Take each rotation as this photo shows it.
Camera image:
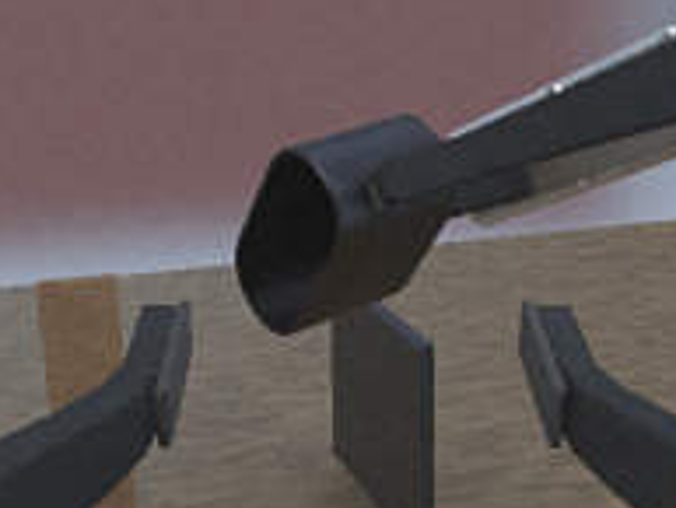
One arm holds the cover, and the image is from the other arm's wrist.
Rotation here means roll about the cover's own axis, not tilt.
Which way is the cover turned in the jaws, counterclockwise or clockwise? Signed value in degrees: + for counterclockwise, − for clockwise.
25.7
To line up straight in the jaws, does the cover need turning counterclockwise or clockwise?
Clockwise
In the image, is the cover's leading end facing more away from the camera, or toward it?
Toward
